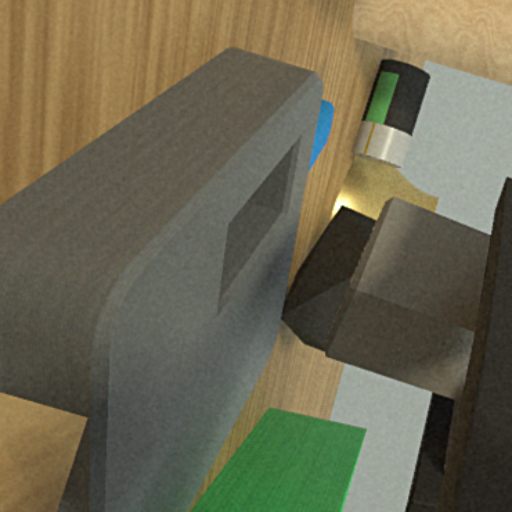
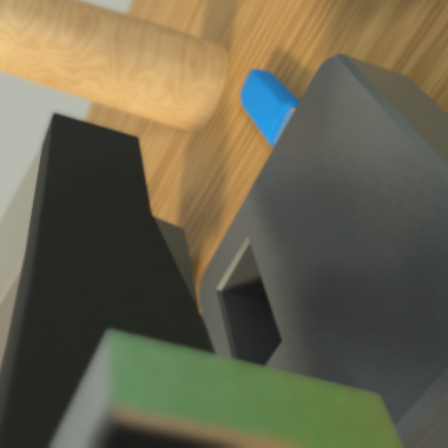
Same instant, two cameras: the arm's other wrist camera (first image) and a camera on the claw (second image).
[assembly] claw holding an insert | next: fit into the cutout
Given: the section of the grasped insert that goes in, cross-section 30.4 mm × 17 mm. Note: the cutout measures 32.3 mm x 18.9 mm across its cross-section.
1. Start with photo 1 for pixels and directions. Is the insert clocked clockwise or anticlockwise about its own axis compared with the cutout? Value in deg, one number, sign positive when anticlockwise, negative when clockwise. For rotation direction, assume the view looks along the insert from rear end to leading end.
0
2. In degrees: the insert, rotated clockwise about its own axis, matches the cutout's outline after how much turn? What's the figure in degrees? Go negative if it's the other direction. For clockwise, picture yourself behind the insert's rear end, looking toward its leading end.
0
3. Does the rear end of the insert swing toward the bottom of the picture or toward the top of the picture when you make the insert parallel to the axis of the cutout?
up
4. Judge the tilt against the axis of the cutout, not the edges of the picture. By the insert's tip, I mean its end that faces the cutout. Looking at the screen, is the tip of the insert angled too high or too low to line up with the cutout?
Too high
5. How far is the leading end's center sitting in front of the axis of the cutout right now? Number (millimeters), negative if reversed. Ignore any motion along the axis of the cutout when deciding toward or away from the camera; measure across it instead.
1.2
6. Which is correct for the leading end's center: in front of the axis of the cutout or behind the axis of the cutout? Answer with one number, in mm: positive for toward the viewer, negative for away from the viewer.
1.2
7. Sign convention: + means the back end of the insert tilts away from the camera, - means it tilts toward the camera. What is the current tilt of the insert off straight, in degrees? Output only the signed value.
+6
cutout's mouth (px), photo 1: [262, 218]
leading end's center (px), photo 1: [356, 268]
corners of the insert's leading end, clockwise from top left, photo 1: [385, 201], [349, 287], [323, 345], [362, 252]
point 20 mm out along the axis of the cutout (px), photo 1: [365, 245]
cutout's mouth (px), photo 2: [244, 311]
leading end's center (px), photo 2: [177, 297]
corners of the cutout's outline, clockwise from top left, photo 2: [246, 240], [279, 340], [242, 393], [218, 289]
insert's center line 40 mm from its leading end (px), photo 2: [24, 237]
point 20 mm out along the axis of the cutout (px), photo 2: [171, 293]
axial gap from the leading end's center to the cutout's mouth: 19.9 mm
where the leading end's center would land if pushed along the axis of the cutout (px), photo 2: [253, 316]
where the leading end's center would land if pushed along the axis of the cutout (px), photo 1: [252, 240]
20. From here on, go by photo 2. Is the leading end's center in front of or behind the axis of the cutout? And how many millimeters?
in front, 4.7 mm
